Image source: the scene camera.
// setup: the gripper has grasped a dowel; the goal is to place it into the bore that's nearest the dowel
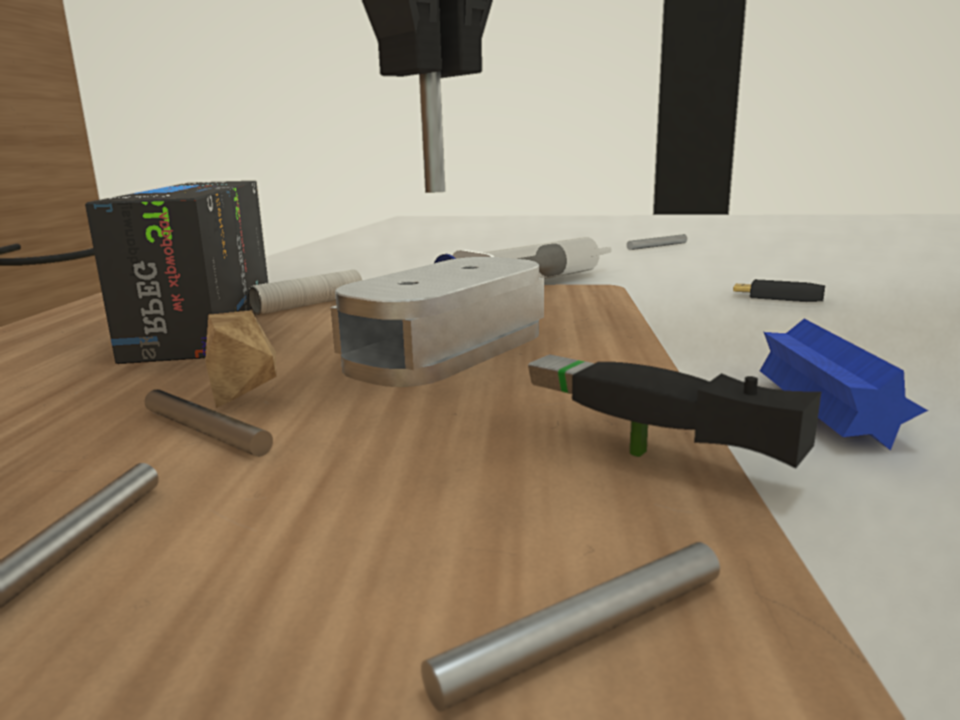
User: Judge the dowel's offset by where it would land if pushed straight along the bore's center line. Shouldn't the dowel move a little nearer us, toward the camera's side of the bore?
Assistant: No

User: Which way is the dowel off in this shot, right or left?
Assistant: It's off to the right.

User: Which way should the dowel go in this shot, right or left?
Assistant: It should go left.
